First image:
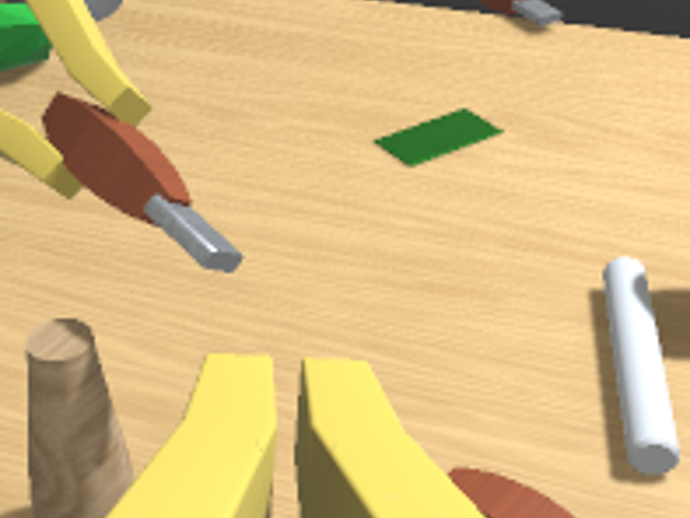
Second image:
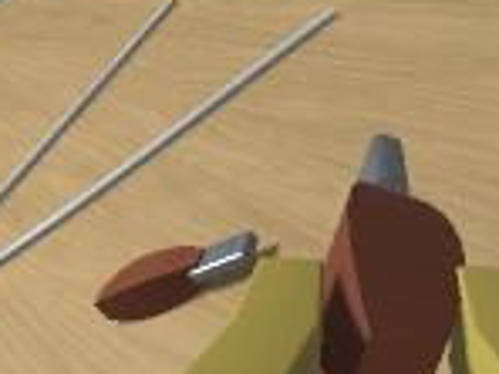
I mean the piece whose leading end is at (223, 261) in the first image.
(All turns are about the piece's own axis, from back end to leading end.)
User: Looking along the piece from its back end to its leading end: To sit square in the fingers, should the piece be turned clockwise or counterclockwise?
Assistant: Counterclockwise

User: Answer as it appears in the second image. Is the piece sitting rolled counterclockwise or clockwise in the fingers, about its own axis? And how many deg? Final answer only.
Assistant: Clockwise, 15°

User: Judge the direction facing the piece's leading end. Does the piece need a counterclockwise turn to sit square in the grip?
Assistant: No

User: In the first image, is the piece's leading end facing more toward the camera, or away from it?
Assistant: Toward
